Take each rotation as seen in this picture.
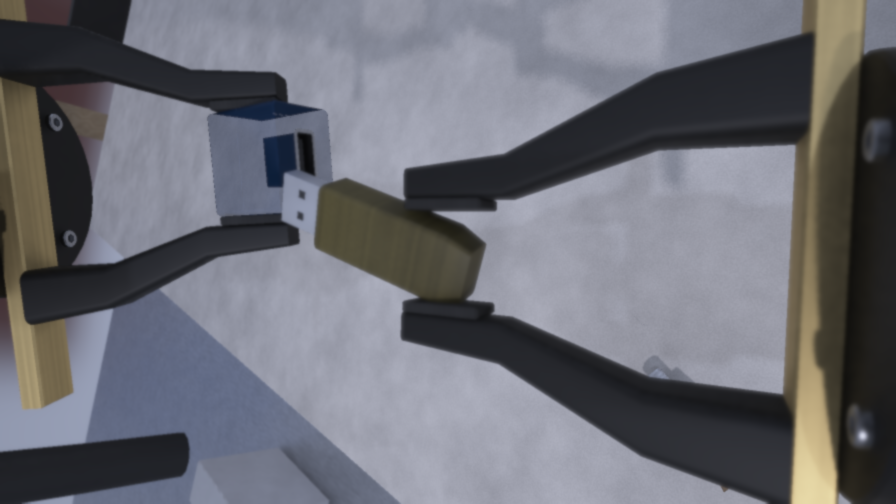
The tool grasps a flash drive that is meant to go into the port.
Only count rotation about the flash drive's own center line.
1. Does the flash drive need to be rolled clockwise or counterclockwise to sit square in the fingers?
clockwise
